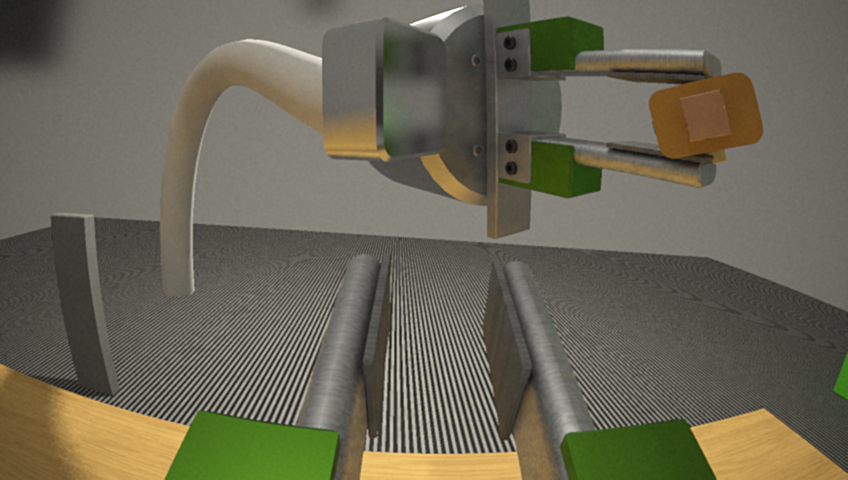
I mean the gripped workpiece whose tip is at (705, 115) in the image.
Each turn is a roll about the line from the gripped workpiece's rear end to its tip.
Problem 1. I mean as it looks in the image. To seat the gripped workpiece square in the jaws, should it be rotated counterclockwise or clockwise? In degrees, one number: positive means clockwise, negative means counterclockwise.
17.8

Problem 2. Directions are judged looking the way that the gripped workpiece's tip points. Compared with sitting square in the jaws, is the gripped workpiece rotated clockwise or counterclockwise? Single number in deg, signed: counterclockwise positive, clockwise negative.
-17.8
